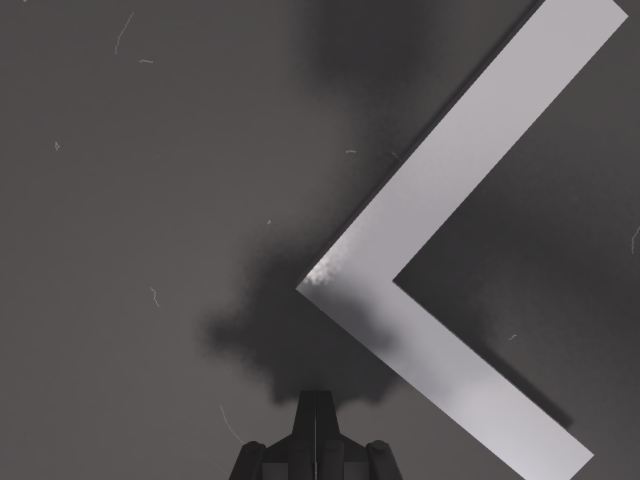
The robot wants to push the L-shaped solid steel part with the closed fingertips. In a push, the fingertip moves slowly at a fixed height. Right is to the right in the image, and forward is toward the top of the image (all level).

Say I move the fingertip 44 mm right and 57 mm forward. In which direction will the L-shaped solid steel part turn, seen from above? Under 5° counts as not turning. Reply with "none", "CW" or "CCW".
none
